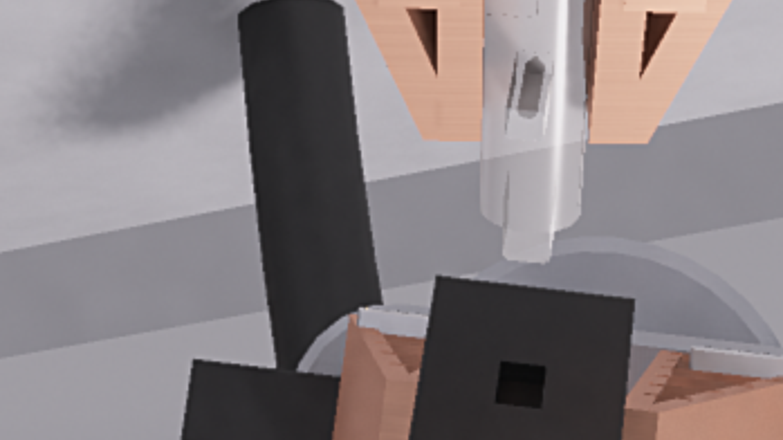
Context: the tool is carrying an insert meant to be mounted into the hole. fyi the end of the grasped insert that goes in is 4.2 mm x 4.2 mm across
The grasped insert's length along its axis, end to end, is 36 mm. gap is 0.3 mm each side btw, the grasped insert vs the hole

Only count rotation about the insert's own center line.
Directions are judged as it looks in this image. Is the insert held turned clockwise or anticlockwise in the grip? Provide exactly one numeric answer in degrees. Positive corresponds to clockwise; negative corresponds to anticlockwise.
7.2
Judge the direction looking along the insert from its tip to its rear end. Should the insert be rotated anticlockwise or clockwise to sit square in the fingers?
clockwise
